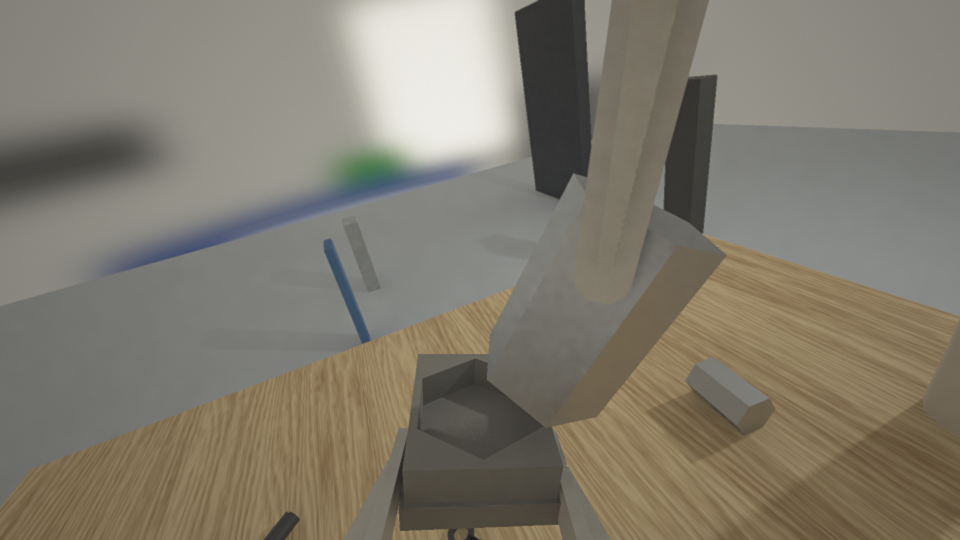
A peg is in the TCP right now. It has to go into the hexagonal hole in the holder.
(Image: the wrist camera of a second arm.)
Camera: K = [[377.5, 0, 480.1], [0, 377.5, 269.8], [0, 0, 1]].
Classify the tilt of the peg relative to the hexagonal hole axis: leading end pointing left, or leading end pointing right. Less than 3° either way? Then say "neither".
left
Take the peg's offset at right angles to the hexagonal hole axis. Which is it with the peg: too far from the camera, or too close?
Too close to the camera, 1.9 mm.
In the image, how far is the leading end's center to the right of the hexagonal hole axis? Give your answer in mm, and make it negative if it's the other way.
18.6
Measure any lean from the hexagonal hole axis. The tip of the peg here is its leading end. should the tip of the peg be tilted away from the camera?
no
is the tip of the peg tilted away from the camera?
yes
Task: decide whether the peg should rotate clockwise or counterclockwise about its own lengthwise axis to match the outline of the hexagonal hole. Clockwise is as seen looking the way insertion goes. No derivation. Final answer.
counterclockwise
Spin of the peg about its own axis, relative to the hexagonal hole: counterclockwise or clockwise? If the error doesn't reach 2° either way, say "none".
clockwise
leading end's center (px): [540, 373]
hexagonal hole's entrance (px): [478, 400]
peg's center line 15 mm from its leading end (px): [562, 338]
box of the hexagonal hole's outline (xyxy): [417, 360, 541, 455]
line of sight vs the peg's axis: 53.7°
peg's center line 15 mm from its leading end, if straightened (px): [545, 333]
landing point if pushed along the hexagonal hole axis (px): [534, 412]
